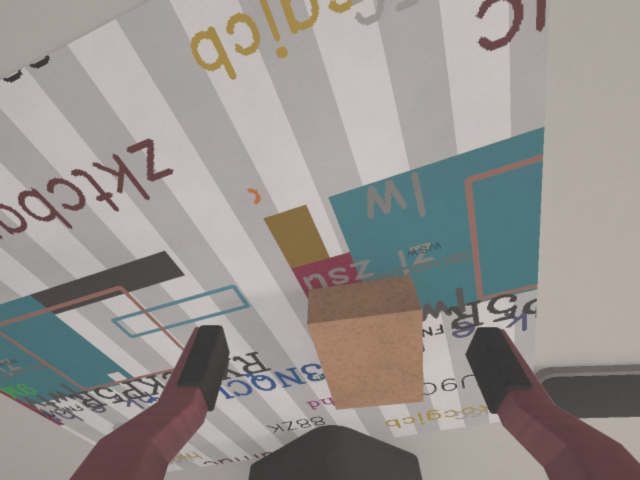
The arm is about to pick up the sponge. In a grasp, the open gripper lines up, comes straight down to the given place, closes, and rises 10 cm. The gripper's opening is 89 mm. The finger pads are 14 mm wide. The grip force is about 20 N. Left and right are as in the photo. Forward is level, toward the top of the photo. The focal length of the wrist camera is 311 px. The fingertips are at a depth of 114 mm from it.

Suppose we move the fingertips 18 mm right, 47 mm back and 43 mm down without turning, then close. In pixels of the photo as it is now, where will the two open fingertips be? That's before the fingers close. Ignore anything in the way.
(291, 329) and (448, 330)

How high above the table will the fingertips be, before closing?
33 mm

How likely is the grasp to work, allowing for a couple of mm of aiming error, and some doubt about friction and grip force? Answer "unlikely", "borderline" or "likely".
unlikely

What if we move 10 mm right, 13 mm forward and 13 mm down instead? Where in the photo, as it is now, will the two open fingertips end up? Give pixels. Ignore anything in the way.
(256, 288) and (493, 290)

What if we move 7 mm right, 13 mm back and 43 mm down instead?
(266, 284) and (443, 285)

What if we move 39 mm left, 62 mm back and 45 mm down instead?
(199, 341) and (347, 342)

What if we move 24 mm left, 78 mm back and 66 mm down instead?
(235, 330) and (365, 331)

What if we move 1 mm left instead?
(223, 339) and (466, 341)
